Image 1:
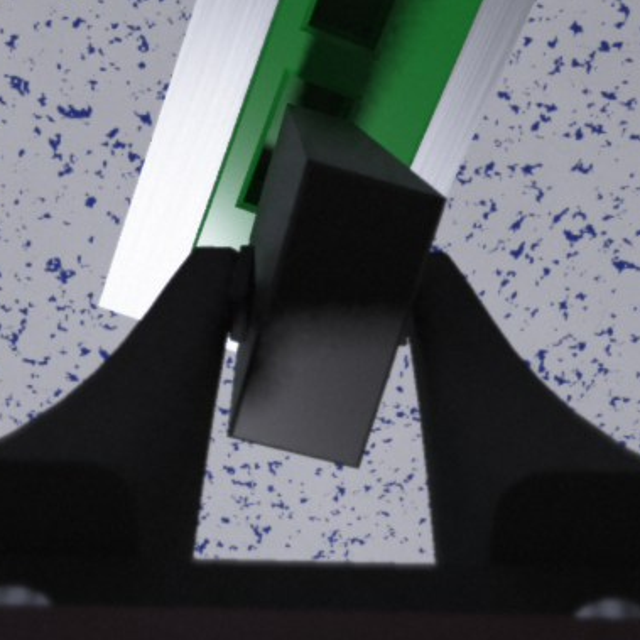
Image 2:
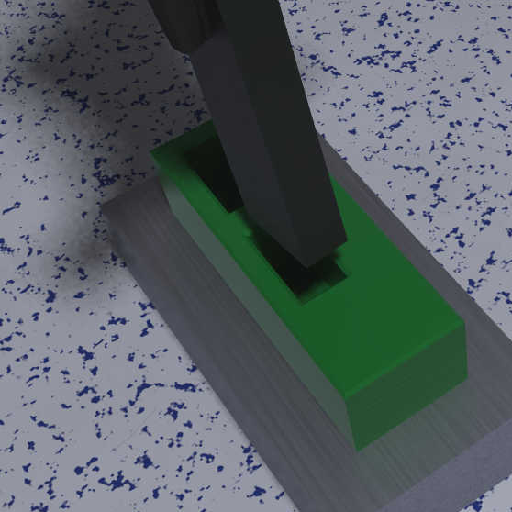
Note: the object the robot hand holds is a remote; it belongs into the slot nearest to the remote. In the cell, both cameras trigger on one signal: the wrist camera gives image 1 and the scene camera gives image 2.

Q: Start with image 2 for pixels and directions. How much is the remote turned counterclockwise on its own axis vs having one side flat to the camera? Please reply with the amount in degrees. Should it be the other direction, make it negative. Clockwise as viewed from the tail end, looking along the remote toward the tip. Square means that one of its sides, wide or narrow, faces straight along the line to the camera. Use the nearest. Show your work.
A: Across its tip, its midline runs from (279,241) to (316,217)
Square to the camera, that would run from (275,236) to (319,222)
So it's rolled about 22° counterclockwise
Answer: 22

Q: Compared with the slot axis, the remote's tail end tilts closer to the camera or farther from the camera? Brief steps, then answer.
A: If it were straight, the remote would be seen about 39° from end-on
It's seen about 46° from end-on
Its tail end leans 46 - 39 = 7° farther from the camera, so its tip points closer to the camera
Answer: farther

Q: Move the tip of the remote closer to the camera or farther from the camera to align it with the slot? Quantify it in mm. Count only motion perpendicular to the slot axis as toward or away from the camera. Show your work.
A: Image 2: tip at (297,229), slot at (295,253)
Image 1: tip at (300,180), slot at (297,153)
Let g be the gap along the axis, d the offset away from image 2's camera, and s the offset to the right in image 2
s ≈ 2.4 mm
In image 2 it looks 6.9 mm out along the axis: 0.61 g + 0.79 d = 6.9
In image 1 it looks 6.1 mm out along the axis: 0.24 g - 0.74 d + 0.63 s = 6.1
Solving: g = 13.6 mm, d = -1.8 mm
Answer: 1.8 mm farther

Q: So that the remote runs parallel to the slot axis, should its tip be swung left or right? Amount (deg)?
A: 3° left

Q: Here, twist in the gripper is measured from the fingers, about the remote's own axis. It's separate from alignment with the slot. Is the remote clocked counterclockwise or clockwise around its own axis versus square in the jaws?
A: clockwise

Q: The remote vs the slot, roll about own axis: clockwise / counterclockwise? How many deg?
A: 4° counterclockwise

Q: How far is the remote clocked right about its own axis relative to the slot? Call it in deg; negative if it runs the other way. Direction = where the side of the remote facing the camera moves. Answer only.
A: 4

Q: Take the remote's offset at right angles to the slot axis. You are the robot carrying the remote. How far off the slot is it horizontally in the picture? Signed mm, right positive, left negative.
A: +2.4 mm

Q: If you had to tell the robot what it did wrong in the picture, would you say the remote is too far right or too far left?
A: I'd say it's too far right.
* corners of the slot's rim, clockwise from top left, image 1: (289,75), (355,100), (306,226), (242,203)
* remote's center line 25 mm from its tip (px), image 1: (304,198)
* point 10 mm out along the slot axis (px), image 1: (297,163)
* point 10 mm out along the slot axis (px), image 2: (291,233)
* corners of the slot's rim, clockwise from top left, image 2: (246,233), (290,208), (346,273), (301,301)
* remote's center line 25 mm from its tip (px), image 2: (277,169)
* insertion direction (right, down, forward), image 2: [0.02, 0.59, 0.81]
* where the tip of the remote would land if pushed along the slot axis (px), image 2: (304,256)
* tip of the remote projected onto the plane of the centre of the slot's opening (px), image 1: (300,165)

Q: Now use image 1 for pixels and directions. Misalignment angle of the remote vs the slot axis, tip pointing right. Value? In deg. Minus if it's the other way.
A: -2
